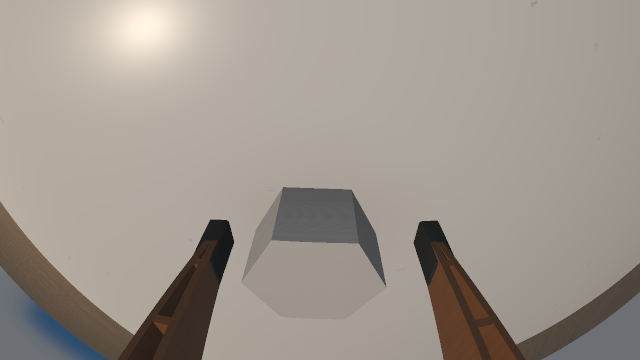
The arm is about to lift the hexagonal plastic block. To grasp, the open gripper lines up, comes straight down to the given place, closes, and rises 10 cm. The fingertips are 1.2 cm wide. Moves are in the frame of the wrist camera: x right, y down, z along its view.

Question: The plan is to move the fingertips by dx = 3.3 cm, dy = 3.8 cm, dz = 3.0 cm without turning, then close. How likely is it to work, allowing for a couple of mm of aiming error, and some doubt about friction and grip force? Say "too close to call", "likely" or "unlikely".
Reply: unlikely

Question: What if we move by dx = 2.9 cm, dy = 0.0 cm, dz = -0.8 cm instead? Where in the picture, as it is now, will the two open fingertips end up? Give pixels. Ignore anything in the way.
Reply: (293, 236) and (477, 232)

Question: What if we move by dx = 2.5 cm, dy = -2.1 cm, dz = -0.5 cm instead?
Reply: (284, 186) and (469, 186)

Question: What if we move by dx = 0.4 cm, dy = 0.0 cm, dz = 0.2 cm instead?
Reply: (240, 231) and (422, 231)

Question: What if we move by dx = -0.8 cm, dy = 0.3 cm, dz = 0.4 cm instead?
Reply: (219, 235) and (397, 237)

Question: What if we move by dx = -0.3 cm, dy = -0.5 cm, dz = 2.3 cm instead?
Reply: (239, 214) and (397, 215)
